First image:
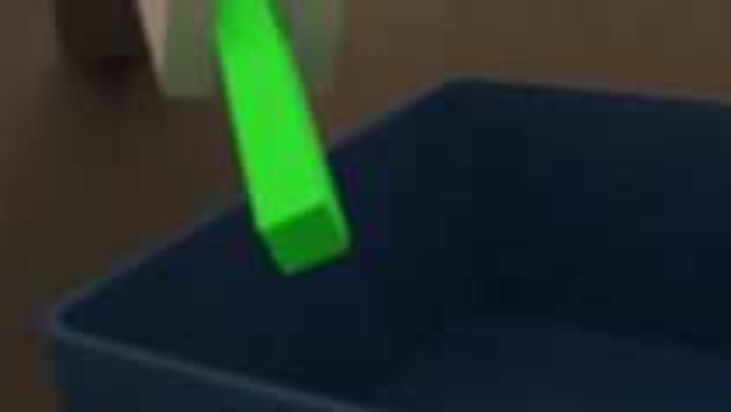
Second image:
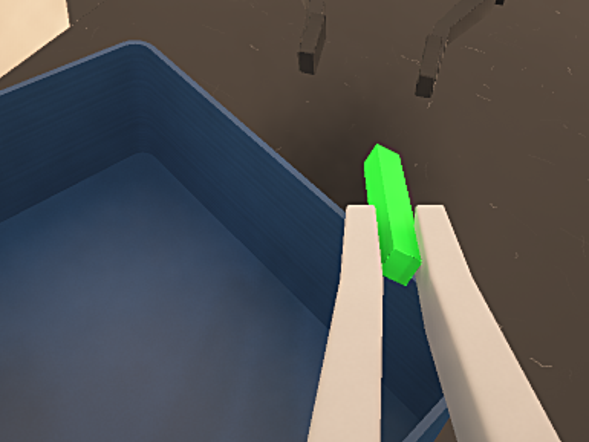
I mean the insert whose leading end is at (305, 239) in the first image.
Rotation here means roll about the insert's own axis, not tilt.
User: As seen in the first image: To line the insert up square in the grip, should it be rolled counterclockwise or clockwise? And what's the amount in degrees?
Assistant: 29° clockwise

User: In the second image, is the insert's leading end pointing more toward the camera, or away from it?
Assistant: away
